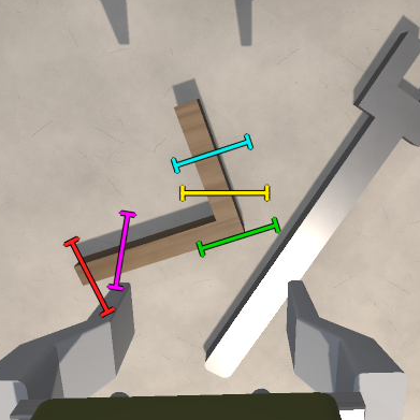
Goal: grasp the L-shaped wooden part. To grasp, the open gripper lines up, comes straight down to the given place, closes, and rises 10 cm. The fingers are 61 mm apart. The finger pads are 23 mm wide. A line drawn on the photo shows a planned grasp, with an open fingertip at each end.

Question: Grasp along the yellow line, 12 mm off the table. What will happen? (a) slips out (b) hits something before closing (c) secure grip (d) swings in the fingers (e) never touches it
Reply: c
